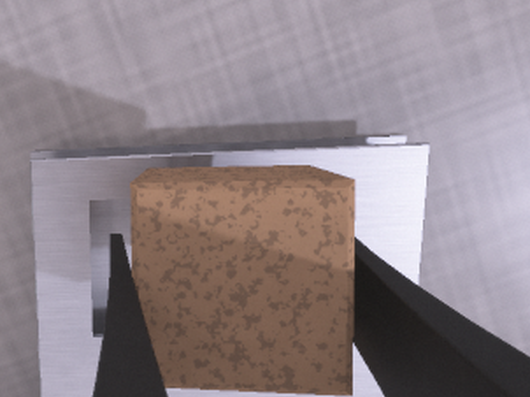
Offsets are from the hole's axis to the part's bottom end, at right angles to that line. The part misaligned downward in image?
No
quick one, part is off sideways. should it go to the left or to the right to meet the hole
to the left
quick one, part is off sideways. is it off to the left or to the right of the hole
to the right
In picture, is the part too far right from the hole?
Yes
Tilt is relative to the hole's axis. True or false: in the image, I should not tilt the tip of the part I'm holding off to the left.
False
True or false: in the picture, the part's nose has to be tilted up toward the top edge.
True
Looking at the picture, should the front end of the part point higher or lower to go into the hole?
higher
